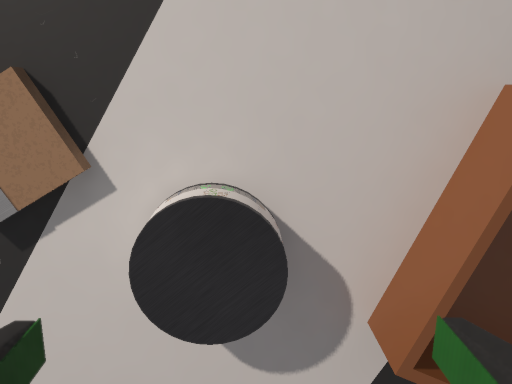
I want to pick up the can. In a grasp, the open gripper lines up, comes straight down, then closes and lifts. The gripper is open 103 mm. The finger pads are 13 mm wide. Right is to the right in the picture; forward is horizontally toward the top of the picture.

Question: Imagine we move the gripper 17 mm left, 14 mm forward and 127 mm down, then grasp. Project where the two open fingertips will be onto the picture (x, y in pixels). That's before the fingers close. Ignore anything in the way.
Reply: (115, 182) and (304, 183)

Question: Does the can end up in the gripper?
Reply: No

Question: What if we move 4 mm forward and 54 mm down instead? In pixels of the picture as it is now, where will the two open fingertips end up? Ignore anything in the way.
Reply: (106, 248) and (374, 247)

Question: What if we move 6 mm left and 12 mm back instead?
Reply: (27, 380) and (409, 375)

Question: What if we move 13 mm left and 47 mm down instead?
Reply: (66, 267) and (345, 266)

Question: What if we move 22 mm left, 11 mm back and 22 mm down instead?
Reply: (8, 332) and (333, 330)
